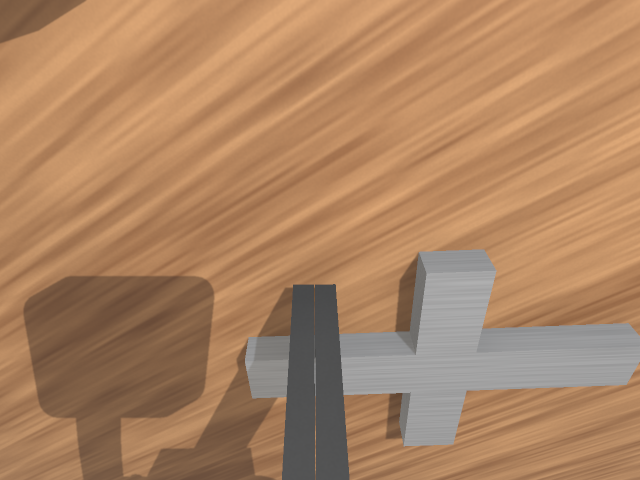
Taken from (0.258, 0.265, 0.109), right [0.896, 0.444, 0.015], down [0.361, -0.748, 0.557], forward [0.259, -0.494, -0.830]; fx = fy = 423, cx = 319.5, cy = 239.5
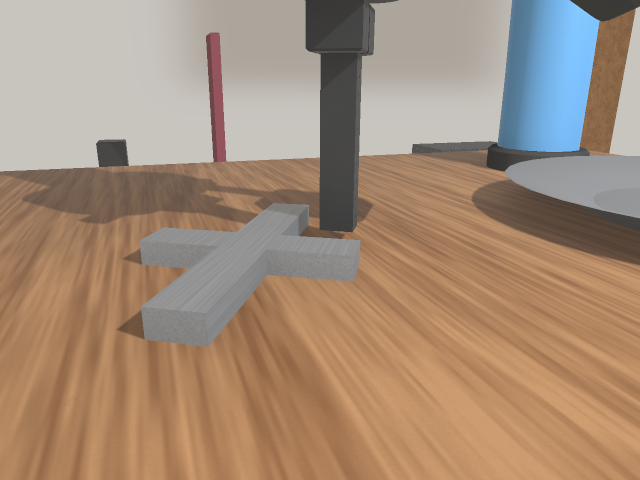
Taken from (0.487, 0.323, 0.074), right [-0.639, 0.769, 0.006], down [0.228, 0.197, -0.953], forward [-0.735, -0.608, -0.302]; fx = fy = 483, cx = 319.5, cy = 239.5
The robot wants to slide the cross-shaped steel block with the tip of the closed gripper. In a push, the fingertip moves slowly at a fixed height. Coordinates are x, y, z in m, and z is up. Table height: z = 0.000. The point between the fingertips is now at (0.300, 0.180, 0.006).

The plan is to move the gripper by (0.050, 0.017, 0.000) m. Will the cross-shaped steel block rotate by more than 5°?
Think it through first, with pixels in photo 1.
The push goes from (314, 304) to (471, 317).
In photo 1, it goes mostly right.
The center of mass is at (438, 361).
The push's line passes above the center of mass.
Pushing right, above the center of mass, turns it clockwise.
Answer: Yes

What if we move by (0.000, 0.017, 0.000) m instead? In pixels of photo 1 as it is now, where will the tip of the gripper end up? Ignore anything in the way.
(339, 266)
